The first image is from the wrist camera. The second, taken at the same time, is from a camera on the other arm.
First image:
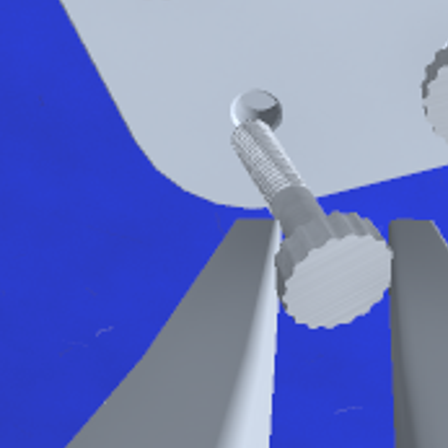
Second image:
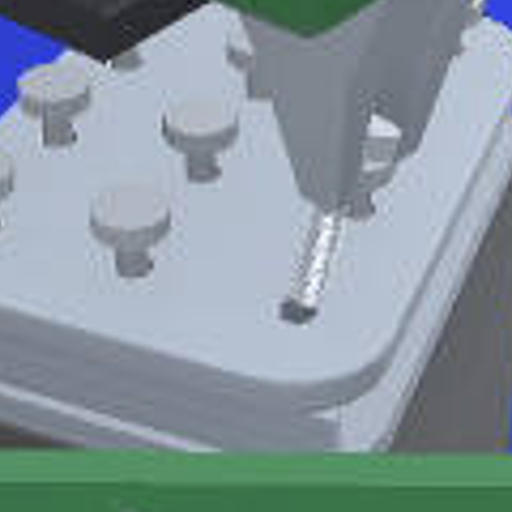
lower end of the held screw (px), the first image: [250, 136]
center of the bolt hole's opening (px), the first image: [256, 113]
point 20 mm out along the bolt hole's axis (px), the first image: [241, 212]
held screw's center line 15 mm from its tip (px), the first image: [295, 209]
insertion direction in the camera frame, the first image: [0.01, -0.65, 0.76]
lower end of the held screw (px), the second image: [303, 300]
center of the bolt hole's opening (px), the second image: [296, 308]
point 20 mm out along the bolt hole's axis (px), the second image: [298, 193]
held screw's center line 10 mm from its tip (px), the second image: [323, 236]
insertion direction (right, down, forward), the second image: [0.02, 0.89, 0.46]
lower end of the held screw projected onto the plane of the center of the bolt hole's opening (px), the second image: [303, 315]
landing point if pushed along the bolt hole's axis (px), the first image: [252, 124]
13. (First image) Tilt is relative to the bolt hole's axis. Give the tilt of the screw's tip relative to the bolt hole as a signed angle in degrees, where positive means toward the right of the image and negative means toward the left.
-22.9°
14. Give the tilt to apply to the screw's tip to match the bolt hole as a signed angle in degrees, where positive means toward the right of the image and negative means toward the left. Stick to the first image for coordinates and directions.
+22.9°
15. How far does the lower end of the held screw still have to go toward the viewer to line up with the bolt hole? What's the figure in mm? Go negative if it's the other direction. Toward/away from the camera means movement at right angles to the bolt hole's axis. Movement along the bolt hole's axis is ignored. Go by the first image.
1.7
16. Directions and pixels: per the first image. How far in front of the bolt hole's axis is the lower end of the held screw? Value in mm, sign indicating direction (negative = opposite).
-1.7
